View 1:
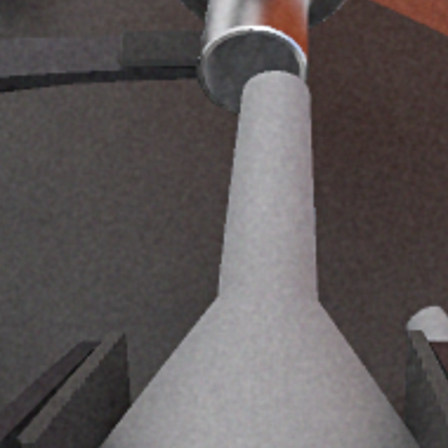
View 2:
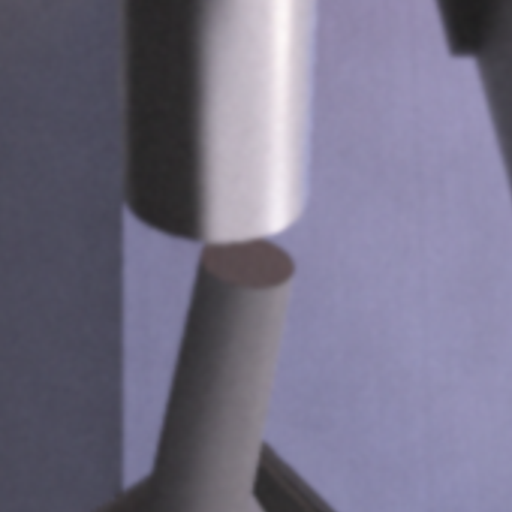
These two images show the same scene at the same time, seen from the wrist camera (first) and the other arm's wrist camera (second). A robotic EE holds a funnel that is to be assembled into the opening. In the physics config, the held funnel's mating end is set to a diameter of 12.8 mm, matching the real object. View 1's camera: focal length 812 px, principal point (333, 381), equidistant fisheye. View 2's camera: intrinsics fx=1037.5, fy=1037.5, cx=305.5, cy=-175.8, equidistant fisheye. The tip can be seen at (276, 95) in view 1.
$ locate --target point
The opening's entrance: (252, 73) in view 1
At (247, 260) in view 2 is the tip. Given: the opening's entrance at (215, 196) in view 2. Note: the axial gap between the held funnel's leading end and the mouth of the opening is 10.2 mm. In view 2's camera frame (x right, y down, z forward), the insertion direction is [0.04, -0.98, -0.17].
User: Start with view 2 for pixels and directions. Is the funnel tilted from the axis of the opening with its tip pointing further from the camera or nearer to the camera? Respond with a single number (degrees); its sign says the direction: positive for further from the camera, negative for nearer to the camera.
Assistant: -1
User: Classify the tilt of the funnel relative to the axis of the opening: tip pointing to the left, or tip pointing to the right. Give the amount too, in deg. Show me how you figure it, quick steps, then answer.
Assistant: Tip at (247, 260)
30 mm back along its center line: (207, 451)
If it were straight, that would be at (245, 455)
The difference has a component of 37.1 px to the left
At about 8.29 px/mm, that's 37.1 / 8.29 = 4.5 mm
Its back end leans asin(4.5 / 30) = 9° that way, so its tip points to the right
Answer: 9 degrees right
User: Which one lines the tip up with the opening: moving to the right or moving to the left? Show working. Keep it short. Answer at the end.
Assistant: Tip at (247, 260), opening at (215, 196)
Gap along the axis ≈ 10.2 mm
Pushed straight in, it lands at (249, 179)
Its miss has a component of 33.7 px to the right
Scale that way ≈ 9.89 px/mm
Offset = 33.7 / 9.89 = 3.4 mm
Answer: Left
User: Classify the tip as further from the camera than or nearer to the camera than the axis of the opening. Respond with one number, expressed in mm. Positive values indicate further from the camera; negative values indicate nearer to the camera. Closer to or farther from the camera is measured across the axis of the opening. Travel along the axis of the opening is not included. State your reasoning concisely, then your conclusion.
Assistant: View 2: tip at (247, 260), opening at (215, 196)
View 1: tip at (276, 95), opening at (252, 73)
Let g be the gap along the axis, d the offset away from view 2's camera, and s the offset to the right in view 2
s ≈ 3.4 mm
In view 2 it looks 7.0 mm out along the axis: 0.86 g - 0.51 d + 0.01 s = 7.0
In view 1 it looks 3.9 mm across the axis (right is positive): 1.0 d + 0.09 s = 3.9
Solving: g = 10.2 mm, d = 3.6 mm
Answer: 3.6
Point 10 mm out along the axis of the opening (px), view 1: (249, 108)
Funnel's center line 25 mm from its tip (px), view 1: (270, 223)
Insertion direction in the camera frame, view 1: [-0.03, -0.82, 0.57]
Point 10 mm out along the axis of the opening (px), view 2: (215, 277)
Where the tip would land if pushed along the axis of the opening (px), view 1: (277, 60)
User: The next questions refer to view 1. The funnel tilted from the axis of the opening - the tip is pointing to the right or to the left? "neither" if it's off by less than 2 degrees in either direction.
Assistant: neither
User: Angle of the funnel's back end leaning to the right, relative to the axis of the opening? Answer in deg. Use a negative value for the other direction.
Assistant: 0
